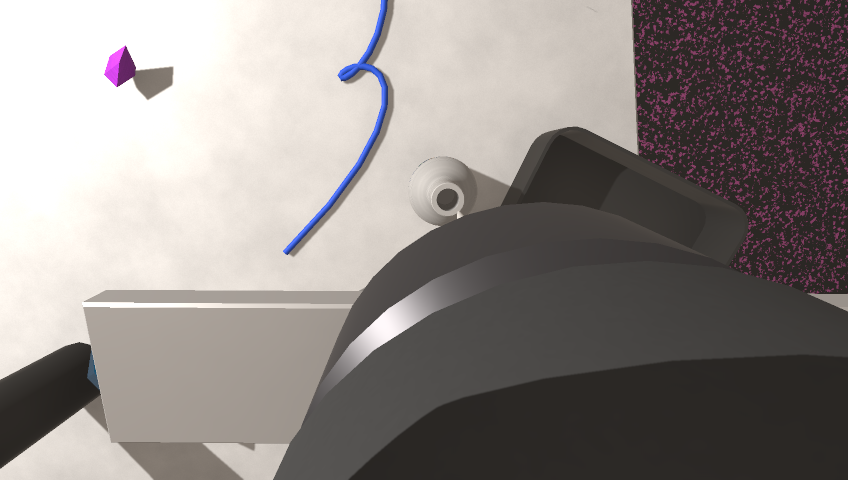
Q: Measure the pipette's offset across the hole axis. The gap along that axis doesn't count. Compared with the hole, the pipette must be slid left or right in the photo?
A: Left
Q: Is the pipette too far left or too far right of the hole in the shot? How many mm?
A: Right, 2 mm
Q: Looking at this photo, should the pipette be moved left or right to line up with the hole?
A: It should be moved left.
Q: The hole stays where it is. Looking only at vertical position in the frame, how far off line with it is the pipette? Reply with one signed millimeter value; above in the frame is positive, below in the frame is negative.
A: -2 mm
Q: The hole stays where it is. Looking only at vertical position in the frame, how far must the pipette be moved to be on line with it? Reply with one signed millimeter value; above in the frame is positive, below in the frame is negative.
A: +2 mm
